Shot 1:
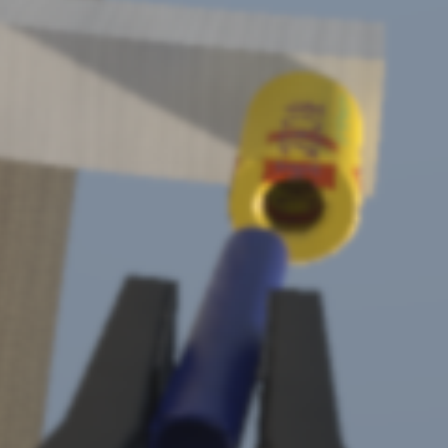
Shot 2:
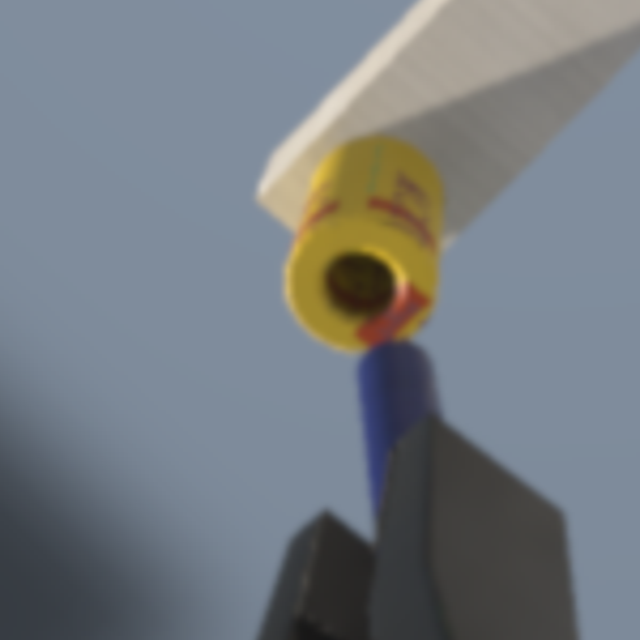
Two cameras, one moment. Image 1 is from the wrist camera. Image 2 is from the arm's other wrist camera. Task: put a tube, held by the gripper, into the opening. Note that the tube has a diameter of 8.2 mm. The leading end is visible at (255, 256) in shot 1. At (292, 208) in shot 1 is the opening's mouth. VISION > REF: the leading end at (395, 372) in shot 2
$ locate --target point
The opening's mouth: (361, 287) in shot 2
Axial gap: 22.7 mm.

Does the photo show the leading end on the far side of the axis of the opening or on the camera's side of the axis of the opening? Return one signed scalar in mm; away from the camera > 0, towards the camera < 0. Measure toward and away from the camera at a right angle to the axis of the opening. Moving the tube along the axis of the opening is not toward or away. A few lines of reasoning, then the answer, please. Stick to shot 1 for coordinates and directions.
Shot 1: leading end at (255, 256), opening at (292, 208)
Shot 2: leading end at (395, 372), opening at (361, 287)
Let g be the gap along the axis, d the offset away from shot 1's camera, and s the offset to the right in shot 1
s ≈ -3.8 mm
In shot 1 it looks 6.6 mm out along the axis: 0.44 g + 0.9 d + 0.02 s = 6.6
In shot 2 it looks 8.3 mm out along the axis: 0.41 g - 0.53 d + 0.75 s = 8.3
Solving: g = 22.5 mm, d = -3.6 mm
Final answer: -3.6

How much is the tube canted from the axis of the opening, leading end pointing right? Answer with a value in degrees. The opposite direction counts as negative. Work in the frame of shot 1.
2

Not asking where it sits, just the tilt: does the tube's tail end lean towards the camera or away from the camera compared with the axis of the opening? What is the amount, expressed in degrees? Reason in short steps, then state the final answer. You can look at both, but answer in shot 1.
If it were straight, the tube would be seen about 28° from end-on
It's seen about 21° from end-on
Its tail end leans 28 - 21 = 7° towards the camera, so its leading end points away from the camera
Final answer: 7° towards
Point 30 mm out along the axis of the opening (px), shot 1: (278, 315)
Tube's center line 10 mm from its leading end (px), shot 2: (402, 421)
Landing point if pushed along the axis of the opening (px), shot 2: (405, 287)
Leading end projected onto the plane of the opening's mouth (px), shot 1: (268, 180)
